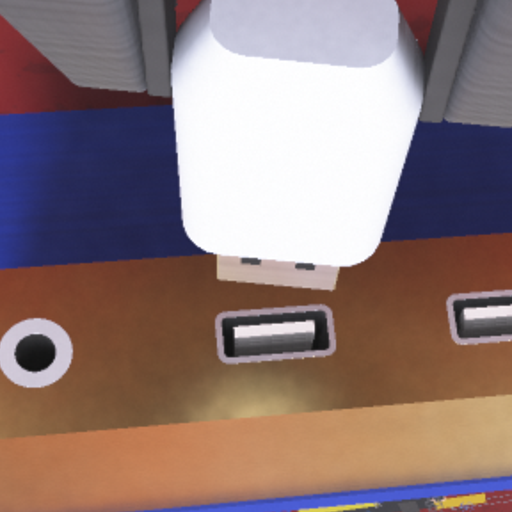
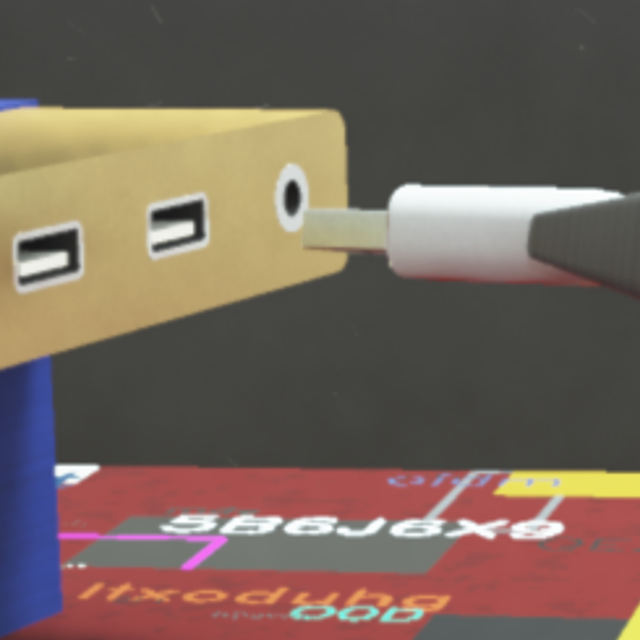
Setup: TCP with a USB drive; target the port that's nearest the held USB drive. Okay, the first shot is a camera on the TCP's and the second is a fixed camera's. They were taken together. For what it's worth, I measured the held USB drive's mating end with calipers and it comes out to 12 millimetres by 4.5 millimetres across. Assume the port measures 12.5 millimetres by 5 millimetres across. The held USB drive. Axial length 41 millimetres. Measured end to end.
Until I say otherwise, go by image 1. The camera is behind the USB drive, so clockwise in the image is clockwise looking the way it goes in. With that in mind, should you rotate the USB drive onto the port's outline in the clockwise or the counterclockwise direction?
Rotate it in the counterclockwise direction.
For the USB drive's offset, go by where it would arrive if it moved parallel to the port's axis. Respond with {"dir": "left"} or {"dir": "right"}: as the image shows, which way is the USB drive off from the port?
{"dir": "left"}
